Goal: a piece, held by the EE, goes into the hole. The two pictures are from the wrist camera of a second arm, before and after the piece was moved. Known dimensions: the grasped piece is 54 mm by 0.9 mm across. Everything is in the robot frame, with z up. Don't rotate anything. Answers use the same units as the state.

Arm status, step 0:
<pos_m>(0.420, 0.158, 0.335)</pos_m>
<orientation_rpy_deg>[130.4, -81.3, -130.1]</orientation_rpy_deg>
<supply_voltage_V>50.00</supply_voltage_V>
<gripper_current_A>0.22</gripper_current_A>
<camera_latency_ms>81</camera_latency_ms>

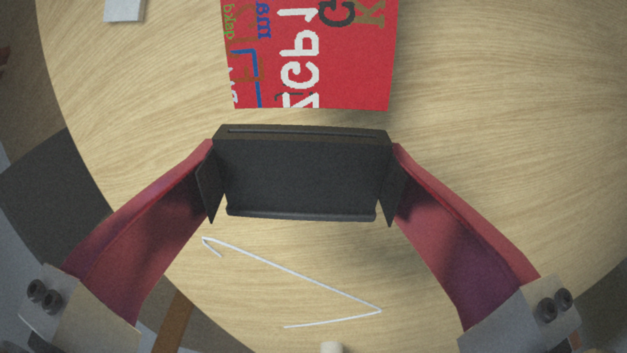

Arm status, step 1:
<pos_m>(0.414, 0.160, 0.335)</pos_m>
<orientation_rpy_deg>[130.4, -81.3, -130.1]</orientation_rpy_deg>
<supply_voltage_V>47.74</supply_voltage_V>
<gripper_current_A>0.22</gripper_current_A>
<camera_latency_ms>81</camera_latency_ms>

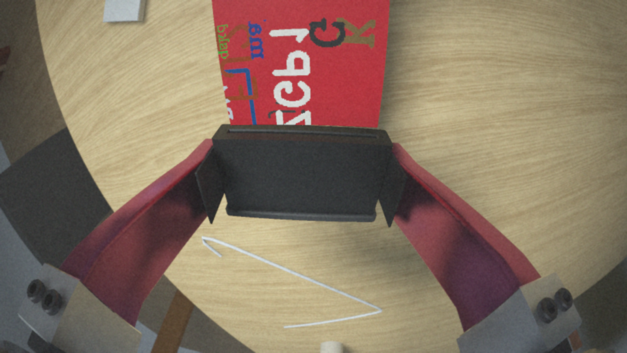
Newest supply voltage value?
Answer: 47.74 V
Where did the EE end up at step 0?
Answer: (0.420, 0.158, 0.335)
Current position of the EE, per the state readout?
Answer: (0.414, 0.160, 0.335)
